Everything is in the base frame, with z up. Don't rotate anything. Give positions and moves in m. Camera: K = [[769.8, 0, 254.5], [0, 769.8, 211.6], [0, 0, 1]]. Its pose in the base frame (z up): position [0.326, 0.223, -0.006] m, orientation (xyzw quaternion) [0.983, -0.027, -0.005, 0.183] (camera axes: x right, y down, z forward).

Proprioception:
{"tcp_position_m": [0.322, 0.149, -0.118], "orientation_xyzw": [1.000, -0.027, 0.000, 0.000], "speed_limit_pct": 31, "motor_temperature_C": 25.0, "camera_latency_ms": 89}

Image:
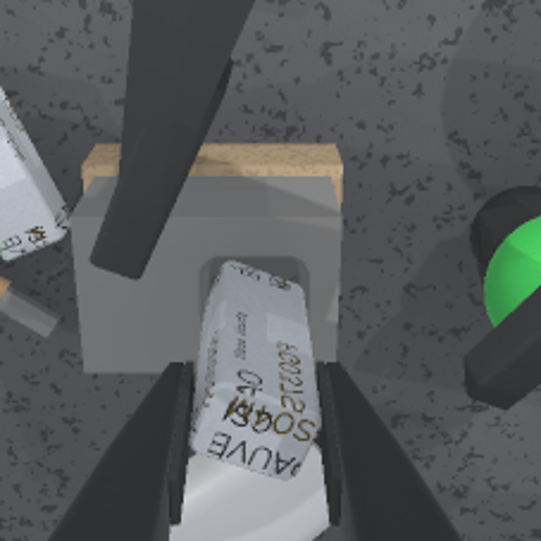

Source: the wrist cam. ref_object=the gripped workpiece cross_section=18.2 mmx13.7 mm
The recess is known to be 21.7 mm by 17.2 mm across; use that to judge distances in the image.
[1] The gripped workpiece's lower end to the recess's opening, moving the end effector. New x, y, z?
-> [0.322, 0.147, -0.123]
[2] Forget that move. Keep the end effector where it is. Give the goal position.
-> [0.322, 0.149, -0.118]
